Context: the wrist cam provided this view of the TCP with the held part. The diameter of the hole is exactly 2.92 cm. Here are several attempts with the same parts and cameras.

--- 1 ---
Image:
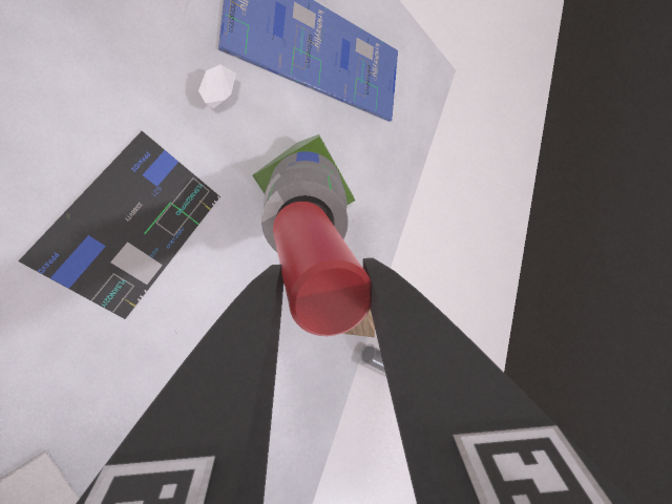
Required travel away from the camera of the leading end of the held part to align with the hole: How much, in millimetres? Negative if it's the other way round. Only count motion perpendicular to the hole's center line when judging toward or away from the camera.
-0.3
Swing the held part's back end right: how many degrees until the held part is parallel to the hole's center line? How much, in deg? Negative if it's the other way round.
-9
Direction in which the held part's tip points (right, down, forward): [-0.22, -0.36, 0.91]
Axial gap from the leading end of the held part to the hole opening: 4.3 mm

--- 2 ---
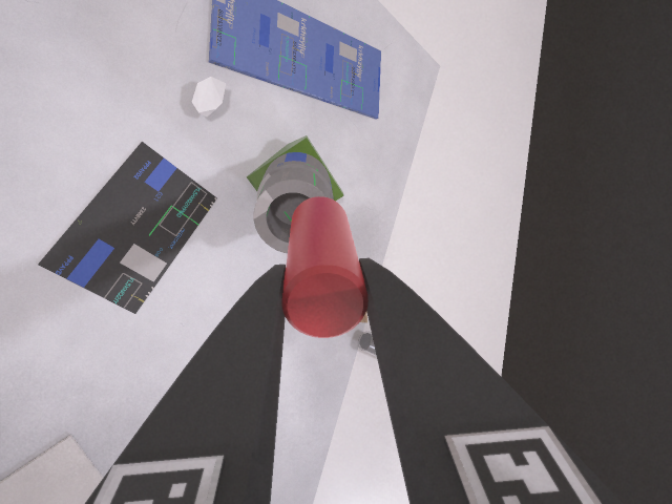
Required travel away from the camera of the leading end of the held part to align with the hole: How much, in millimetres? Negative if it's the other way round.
6.4
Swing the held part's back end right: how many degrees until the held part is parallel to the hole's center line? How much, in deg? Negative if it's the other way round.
0
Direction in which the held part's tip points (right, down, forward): [-0.06, -0.41, 0.91]
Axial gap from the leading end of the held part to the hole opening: 21.1 mm

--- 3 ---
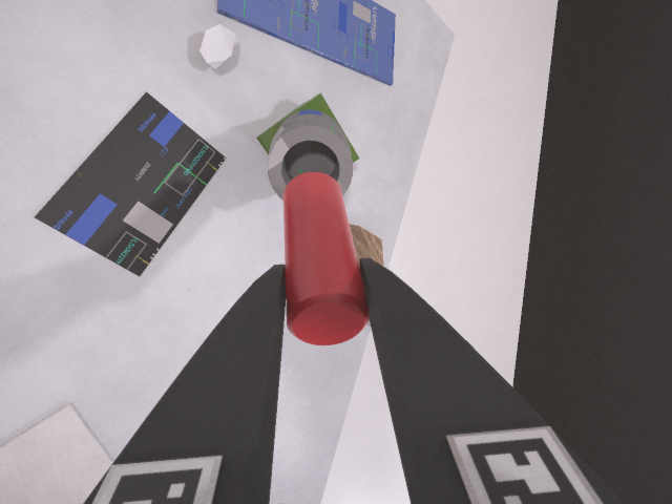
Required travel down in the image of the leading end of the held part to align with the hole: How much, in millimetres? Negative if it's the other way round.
-7.2
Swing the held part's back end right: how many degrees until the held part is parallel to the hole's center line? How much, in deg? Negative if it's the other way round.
-3
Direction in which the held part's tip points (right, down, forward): [-0.12, -0.67, 0.73]
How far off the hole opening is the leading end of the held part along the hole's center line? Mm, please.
Can't tell exactly when looking along the axis: about 4 to 24 mm. A look from the side would help.

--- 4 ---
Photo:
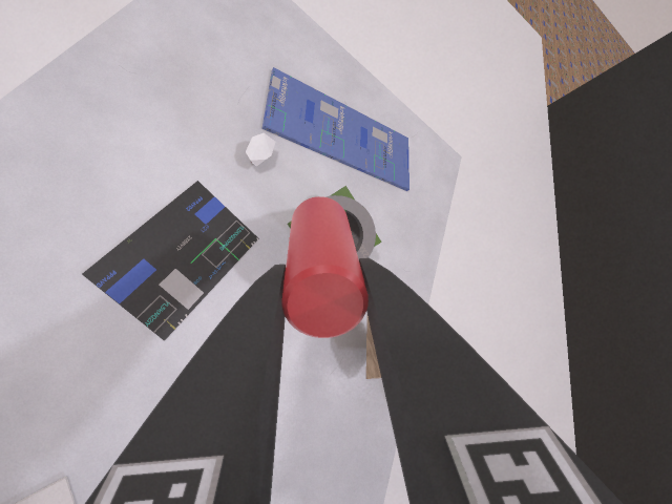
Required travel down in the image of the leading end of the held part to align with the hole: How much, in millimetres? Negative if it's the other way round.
6.9
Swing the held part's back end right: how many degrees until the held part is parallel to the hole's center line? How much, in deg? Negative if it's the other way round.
-3
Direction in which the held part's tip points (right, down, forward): [-0.06, -0.41, 0.91]
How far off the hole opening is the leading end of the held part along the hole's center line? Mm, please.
Can't tell exactly when looking along the axis: about 5 to 26 mm. A look from the side would help.

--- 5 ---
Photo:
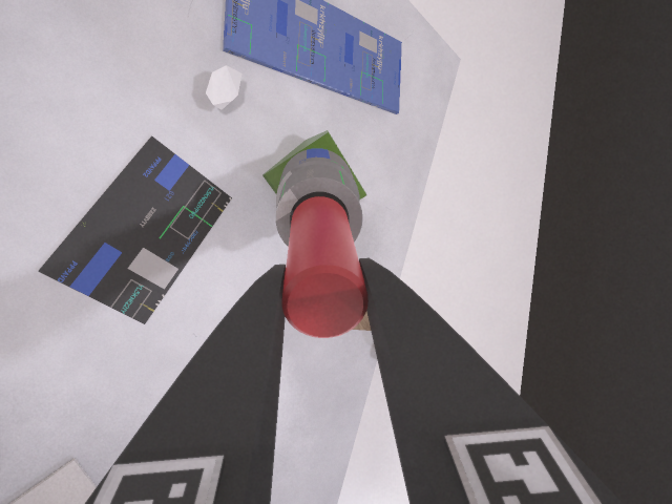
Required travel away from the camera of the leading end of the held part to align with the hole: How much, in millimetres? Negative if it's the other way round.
0.0
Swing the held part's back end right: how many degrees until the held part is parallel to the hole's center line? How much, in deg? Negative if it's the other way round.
0
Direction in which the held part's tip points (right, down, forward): [-0.06, -0.41, 0.91]
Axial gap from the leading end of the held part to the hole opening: 2.6 mm

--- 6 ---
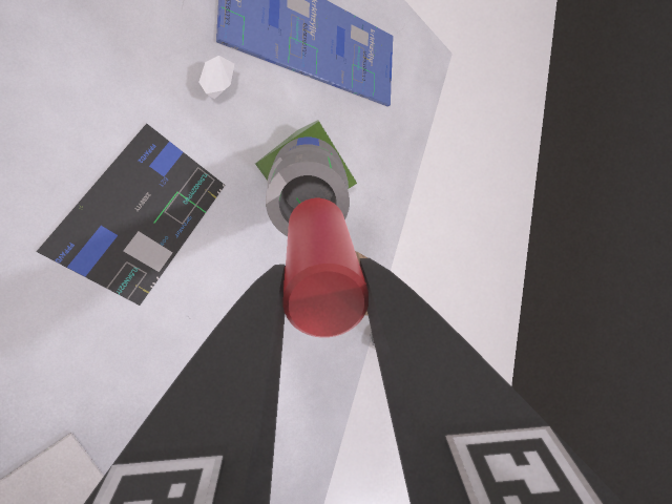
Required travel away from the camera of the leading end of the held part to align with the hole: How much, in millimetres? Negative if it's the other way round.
-6.1
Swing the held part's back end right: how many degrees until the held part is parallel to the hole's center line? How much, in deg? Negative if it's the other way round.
-1
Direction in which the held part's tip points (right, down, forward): [-0.09, -0.40, 0.91]
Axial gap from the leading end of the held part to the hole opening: 12.8 mm

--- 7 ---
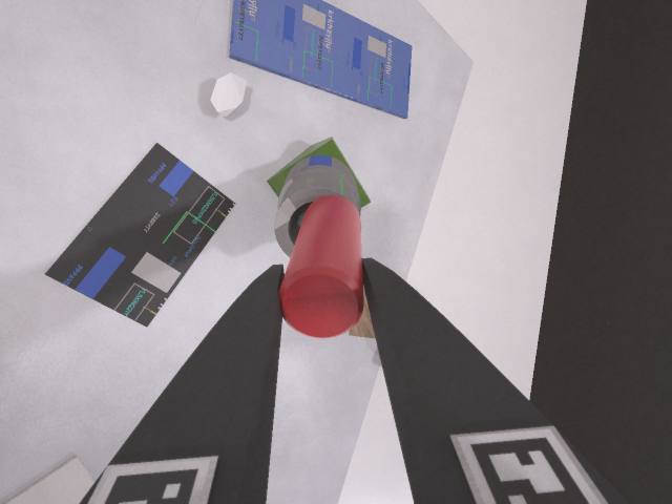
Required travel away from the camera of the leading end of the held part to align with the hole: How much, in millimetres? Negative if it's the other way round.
5.1
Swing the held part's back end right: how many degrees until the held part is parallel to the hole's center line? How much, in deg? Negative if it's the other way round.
4
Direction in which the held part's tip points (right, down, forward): [0.05, -0.43, 0.90]
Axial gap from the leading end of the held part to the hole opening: 0.9 mm

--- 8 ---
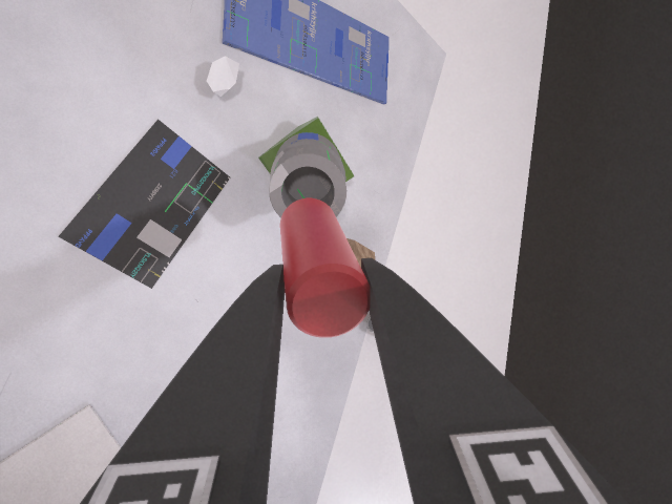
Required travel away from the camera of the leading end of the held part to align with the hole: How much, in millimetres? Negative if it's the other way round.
-6.4
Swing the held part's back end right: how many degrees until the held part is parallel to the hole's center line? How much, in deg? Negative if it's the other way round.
-6
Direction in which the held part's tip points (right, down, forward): [-0.16, -0.40, 0.90]
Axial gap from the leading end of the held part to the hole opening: 30.4 mm
